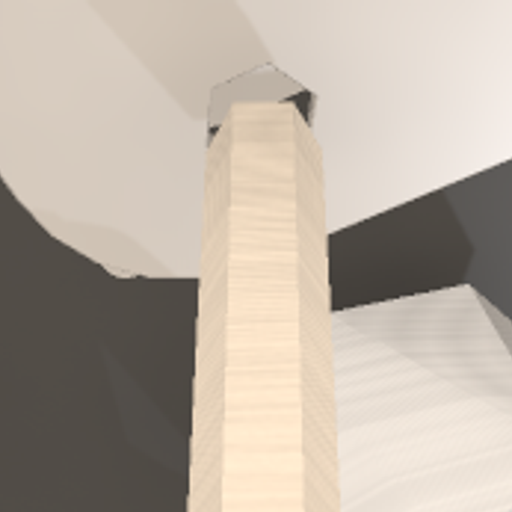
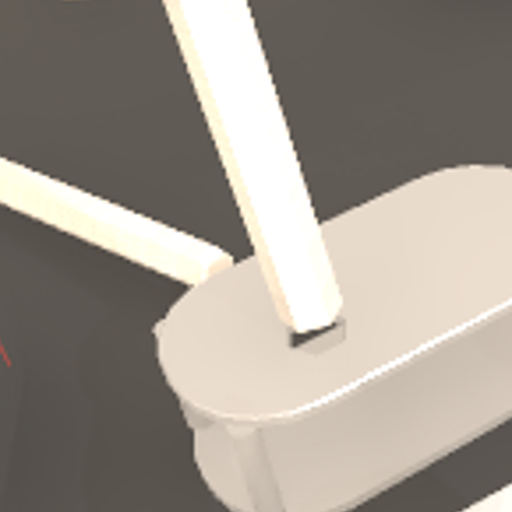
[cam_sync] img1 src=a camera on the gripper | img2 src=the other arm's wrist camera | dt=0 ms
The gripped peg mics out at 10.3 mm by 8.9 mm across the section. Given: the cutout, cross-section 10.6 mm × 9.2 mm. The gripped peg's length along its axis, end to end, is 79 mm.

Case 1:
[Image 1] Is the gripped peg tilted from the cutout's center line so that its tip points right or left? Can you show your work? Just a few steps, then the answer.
Tip at x=264, y=147
30 mm back along its center line: x=264, y=362
If it were straight, that would be at x=294, y=379
The difference has a component of 27.7 px left
At about 13.31 px/mm, that's 27.7 / 13.31 = 2.1 mm
Its rear end leans asin(2.1 / 30) = 4° that way, so its tip points right
Answer: right
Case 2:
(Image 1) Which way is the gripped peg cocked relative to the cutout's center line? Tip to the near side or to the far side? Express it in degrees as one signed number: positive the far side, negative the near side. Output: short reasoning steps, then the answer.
Tip at x=264, y=147
30 mm back along its center line: x=264, y=362
If it were straight, that would be at x=294, y=379
The difference has a component of 20.3 px to the near side
At about 10.24 px/mm, that's 20.3 / 10.24 = 2.0 mm
Its rear end leans asin(2.0 / 30) = 4° that way, so its tip points to the far side
Answer: 4
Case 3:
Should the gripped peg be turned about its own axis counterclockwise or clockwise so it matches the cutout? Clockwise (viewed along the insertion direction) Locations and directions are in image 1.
counterclockwise
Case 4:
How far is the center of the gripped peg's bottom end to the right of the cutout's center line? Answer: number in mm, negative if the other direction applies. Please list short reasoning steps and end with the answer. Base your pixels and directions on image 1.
Tip at x=264, y=147, cutout at x=261, y=121
Gap along the axis ≈ 4.0 mm
Pushed straight in, it lands at x=260, y=121
Its miss has a component of 0.4 px left
Scale that way ≈ 11.09 px/mm
Offset = 0.4 / 11.09 = 0.0 mm
Answer: 0.0
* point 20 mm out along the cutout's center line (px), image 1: x=279, y=262
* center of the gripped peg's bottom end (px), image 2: x=312, y=314
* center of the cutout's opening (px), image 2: x=316, y=331
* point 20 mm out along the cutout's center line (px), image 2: x=295, y=239
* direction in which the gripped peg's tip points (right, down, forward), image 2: [0.15, 0.73, 0.67]
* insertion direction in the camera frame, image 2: [0.06, 0.71, 0.70]
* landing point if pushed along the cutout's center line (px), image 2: x=316, y=331
